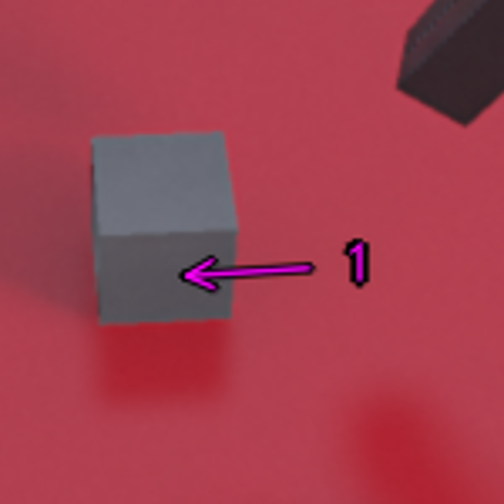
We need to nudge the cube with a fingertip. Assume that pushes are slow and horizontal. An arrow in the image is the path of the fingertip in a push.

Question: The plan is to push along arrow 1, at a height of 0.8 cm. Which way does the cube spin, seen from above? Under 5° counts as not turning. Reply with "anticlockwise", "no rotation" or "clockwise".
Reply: clockwise
